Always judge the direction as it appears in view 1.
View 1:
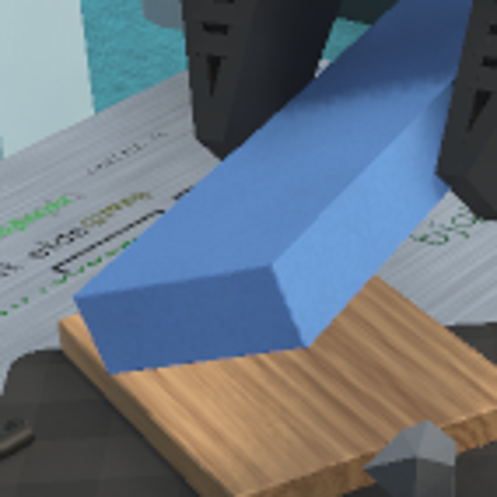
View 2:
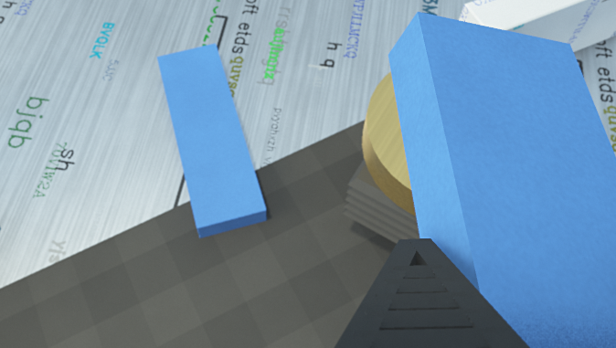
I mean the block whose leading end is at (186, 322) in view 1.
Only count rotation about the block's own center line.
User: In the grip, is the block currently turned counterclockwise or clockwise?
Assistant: Counterclockwise
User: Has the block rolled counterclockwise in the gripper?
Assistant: Yes
